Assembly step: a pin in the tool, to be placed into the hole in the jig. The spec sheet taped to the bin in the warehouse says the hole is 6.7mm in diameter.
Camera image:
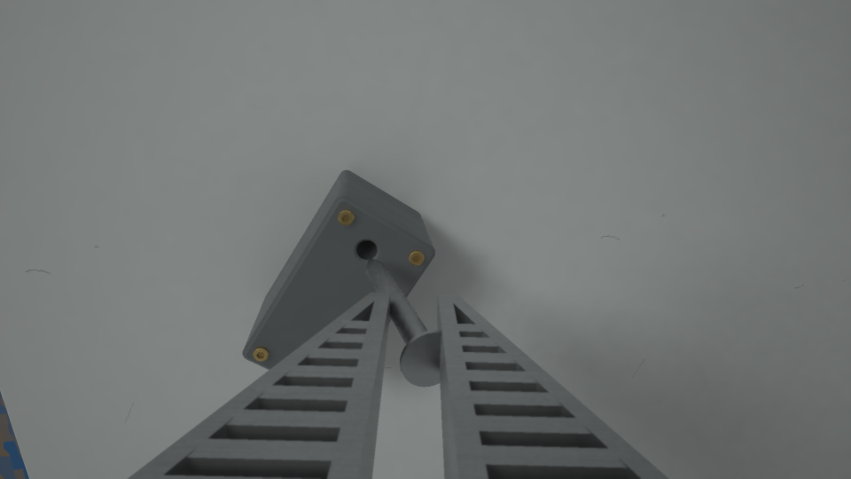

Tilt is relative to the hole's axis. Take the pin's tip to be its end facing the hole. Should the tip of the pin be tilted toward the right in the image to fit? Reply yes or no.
yes
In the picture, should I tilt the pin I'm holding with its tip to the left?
No
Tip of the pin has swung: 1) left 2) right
1
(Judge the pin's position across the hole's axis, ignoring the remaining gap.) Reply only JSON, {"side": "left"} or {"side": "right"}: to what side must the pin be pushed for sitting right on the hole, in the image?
{"side": "left"}
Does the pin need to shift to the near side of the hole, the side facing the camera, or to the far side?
near
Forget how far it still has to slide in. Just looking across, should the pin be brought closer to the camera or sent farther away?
closer
